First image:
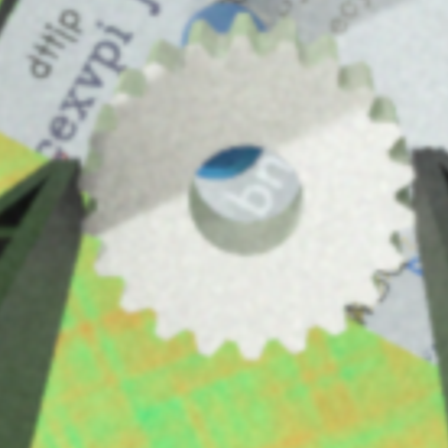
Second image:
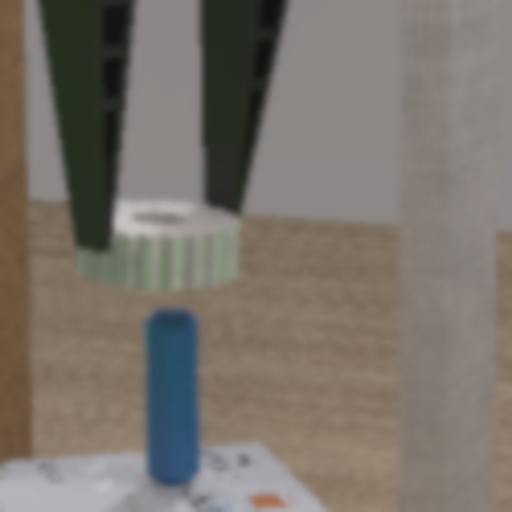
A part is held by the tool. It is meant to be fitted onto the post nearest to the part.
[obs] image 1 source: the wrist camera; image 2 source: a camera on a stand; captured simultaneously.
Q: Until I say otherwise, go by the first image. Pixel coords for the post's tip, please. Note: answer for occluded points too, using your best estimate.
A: (215, 138)
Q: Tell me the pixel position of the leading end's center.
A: (248, 169)
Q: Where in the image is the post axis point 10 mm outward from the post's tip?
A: (212, 174)
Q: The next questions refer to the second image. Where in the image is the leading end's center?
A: (157, 269)
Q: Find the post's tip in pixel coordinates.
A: (171, 310)
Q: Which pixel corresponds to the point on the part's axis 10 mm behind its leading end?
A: (159, 218)
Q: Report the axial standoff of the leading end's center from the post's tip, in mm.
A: 8.4 mm
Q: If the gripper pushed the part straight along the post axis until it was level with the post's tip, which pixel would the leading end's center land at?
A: (157, 312)
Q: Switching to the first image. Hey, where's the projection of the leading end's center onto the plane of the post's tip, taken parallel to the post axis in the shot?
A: (249, 139)
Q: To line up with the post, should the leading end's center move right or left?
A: left
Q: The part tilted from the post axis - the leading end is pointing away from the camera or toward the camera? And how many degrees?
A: away, 4°
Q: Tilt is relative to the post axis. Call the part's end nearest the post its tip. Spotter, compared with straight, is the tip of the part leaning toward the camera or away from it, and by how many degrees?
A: Away from the camera, 4°
